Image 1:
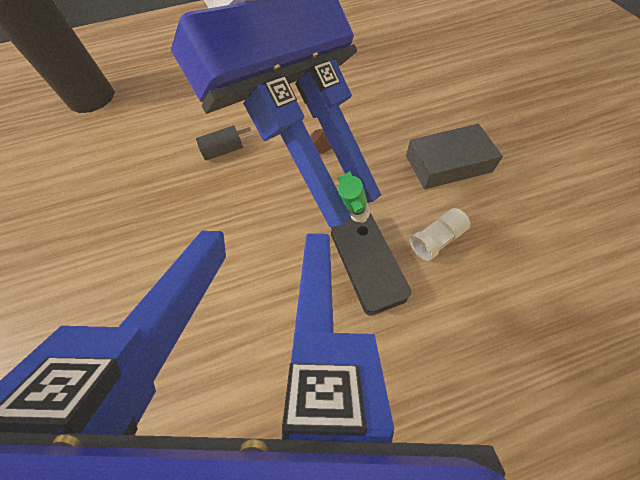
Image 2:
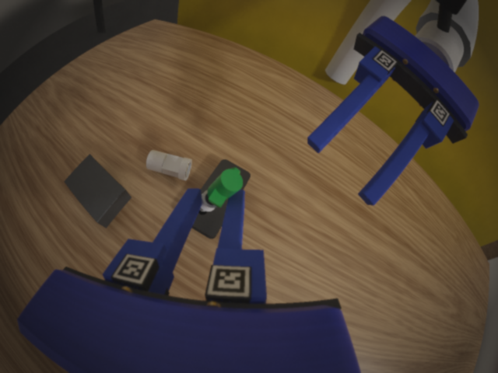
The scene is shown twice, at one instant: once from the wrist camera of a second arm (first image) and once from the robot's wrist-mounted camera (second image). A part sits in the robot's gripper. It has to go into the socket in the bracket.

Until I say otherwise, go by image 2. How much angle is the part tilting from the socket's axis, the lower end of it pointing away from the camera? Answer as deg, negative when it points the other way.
0.2
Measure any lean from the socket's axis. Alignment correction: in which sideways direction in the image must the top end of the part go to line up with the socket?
Left
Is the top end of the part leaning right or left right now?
Right
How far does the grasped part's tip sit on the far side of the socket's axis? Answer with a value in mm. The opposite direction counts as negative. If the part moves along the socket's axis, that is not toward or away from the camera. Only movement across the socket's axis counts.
-2.8
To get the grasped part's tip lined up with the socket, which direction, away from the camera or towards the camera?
away
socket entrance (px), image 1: (362, 230)
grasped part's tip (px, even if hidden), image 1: (361, 217)
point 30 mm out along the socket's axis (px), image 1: (365, 212)
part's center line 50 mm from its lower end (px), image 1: (352, 194)
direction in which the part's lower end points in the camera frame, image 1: [0.25, 0.29, 0.93]
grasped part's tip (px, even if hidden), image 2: (202, 206)
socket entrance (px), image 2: (202, 210)
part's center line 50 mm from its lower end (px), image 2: (224, 187)
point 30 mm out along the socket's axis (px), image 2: (203, 200)
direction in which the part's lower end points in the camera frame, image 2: [-0.51, 0.37, 0.78]
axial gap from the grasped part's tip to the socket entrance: 19.4 mm
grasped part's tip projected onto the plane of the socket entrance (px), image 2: (202, 212)
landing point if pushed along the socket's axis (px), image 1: (360, 228)
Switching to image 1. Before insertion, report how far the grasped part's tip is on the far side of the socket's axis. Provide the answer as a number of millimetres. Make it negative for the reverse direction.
1.6
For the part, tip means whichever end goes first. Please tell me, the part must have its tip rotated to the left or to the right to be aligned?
To the left.
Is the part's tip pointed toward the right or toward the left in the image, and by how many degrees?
Toward the right, 9.1°
